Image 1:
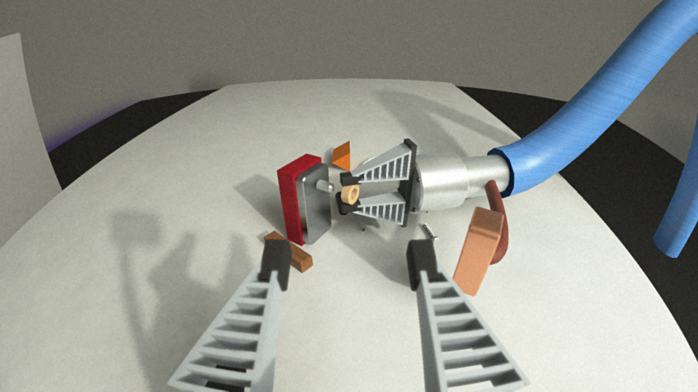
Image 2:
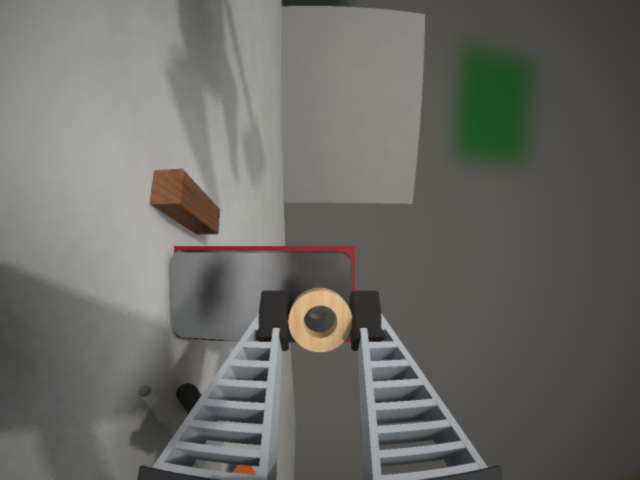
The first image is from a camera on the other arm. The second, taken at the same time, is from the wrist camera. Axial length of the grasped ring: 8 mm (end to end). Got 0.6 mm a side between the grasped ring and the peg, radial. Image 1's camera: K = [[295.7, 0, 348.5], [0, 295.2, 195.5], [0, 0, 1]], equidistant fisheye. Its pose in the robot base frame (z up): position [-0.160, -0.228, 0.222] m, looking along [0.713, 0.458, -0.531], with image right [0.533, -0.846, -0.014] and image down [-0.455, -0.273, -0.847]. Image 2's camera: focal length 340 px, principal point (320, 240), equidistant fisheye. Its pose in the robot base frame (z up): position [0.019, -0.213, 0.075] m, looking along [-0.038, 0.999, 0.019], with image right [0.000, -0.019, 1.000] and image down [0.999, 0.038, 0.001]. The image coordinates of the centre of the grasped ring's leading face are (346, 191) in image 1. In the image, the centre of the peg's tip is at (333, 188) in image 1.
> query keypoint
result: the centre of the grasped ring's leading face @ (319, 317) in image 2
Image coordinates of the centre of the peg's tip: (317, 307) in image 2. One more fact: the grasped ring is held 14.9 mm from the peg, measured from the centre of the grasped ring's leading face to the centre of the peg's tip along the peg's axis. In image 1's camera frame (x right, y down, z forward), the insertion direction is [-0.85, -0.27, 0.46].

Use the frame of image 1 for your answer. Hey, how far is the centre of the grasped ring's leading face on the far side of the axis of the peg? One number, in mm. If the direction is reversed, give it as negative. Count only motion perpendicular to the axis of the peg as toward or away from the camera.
0
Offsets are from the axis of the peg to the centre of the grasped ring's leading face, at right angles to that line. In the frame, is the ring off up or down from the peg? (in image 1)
up
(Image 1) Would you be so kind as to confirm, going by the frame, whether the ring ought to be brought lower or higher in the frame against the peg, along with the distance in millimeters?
Lower, 1 mm
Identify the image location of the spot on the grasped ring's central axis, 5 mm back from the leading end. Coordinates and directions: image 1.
(351, 193)
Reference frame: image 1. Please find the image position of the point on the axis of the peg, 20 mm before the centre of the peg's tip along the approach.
(350, 194)
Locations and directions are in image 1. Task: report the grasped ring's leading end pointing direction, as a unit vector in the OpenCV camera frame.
[-0.85, -0.25, 0.46]
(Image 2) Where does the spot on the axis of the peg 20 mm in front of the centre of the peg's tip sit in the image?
(317, 317)
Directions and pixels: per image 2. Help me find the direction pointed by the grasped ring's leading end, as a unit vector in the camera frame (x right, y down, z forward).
[-0.04, 0.02, 1.00]
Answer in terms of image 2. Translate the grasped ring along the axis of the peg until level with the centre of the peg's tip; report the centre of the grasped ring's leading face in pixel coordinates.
(318, 309)
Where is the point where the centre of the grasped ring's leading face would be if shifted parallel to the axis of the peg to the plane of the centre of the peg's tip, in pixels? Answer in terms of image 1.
(333, 187)
